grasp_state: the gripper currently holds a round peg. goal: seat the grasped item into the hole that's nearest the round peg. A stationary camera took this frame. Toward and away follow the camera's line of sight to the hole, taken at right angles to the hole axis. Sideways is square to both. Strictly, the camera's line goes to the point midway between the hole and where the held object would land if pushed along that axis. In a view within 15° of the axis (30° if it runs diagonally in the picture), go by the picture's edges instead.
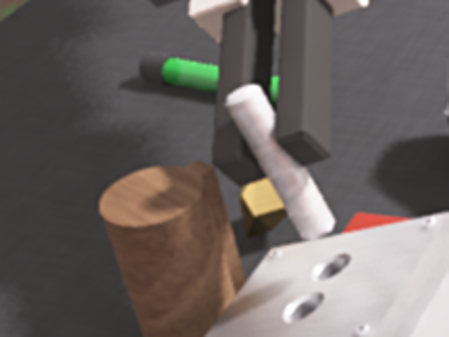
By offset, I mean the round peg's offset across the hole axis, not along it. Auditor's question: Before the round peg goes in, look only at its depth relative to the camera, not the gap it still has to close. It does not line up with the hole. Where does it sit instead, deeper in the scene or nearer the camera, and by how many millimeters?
Deeper in the scene, 4.0 mm
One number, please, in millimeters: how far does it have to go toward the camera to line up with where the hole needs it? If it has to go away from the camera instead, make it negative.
+4.0 mm
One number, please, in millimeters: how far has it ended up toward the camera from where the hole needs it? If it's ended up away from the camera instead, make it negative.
-4.0 mm
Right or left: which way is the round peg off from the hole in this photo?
It's off to the right.
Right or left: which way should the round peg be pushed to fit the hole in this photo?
It should be pushed to the left.
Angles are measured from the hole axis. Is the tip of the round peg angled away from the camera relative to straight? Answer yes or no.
no
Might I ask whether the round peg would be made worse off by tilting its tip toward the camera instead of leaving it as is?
Yes
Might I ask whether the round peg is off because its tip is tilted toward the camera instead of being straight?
Yes
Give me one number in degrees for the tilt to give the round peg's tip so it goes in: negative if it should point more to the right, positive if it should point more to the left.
-2°
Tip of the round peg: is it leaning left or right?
Left.
